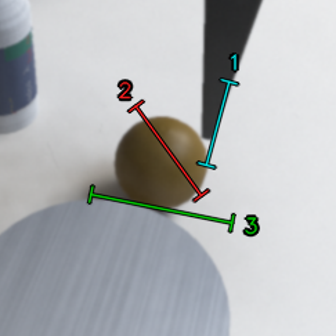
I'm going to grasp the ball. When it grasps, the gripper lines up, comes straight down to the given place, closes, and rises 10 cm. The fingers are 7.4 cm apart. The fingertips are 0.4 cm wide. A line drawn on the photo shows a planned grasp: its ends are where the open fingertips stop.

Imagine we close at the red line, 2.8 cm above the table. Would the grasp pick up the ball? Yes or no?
Yes
